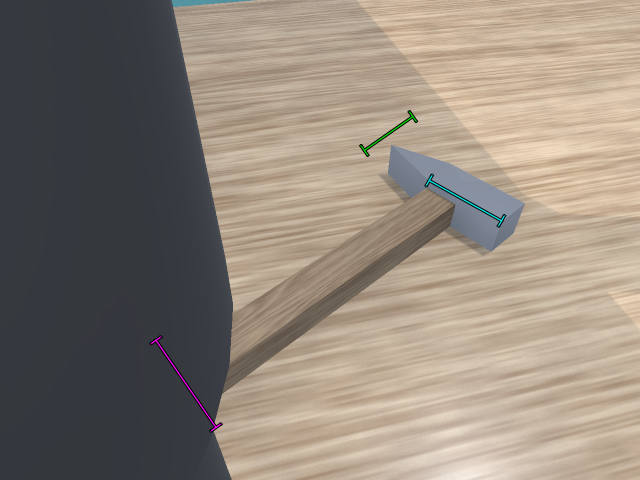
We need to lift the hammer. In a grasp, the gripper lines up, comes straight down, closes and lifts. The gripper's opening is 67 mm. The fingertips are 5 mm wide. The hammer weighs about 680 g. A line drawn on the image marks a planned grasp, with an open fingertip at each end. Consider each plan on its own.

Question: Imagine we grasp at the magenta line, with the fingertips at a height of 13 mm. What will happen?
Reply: It swings in the fingers, since they grip too far from its center of mass.

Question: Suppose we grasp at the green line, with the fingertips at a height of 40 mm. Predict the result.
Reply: The fingers miss it, and close on air.

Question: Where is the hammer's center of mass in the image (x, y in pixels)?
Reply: (441, 207)
